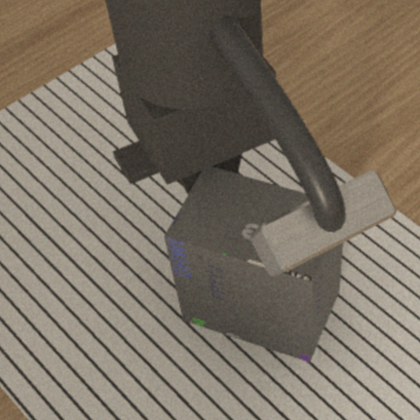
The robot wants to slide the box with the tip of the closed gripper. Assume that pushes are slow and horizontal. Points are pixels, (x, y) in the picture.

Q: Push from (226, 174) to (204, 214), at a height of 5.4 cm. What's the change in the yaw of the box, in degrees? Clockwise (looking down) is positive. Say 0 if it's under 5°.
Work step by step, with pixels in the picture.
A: In the picture, it goes mostly down.
The center of mass is at (259, 266). Projected to the push's height, it's at (258, 251).
The push's line passes left of the center of mass.
Pushing down, left of the center of mass, turns it counterclockwise.
Answer: -20
